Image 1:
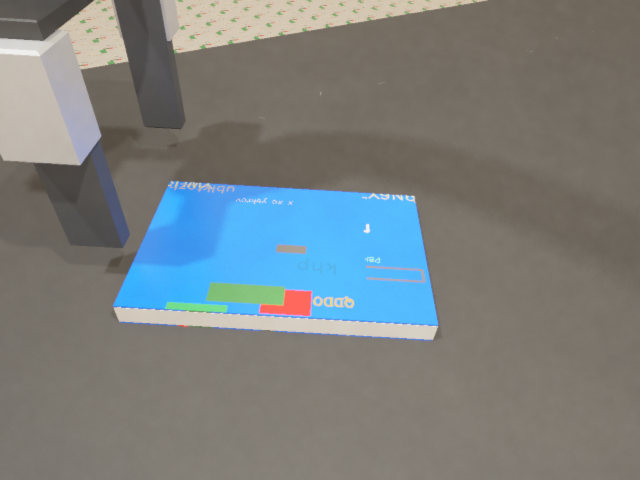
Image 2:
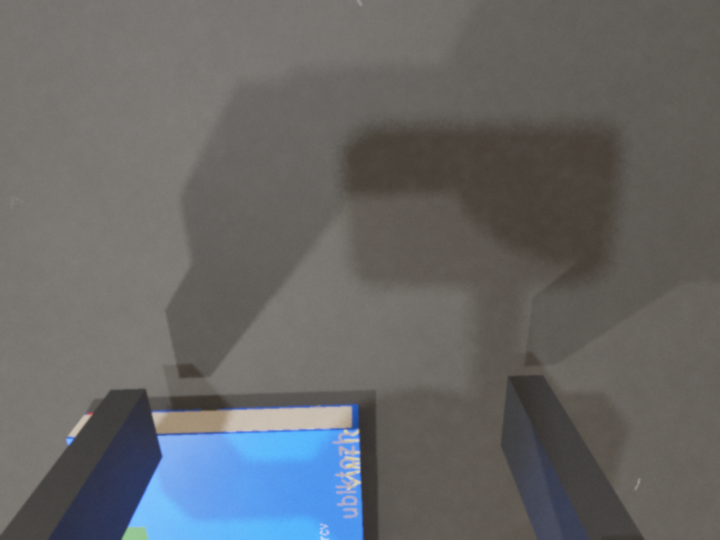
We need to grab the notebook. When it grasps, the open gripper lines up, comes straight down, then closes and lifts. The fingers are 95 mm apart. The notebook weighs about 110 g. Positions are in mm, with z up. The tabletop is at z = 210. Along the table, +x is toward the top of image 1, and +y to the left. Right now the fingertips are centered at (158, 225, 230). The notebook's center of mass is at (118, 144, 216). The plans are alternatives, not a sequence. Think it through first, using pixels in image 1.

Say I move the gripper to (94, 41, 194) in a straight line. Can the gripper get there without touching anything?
Path of the gripper's tip: (138, 175) to (489, 323)
Height above the table: 20 mm to -16 mm
After 48 mm, a finger hits the notebook at (219, 280).
Answer: No.

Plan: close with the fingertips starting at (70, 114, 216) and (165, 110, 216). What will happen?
Open fingertips: (350, 334) and (349, 196)
Their height above the table: 6 mm
Way in: clear.
The fingers overlap it by 6 mm from their tips.
Width at the pads: 87 mm
Once gripped, the pads press on it head-on.
Weight: about 110 g
Center of mass: (285, 251), 32 mm horizontally from the middle of where it's gripped
The pads can hold that.
Answer: It's held firmly, and lifts cleanly.
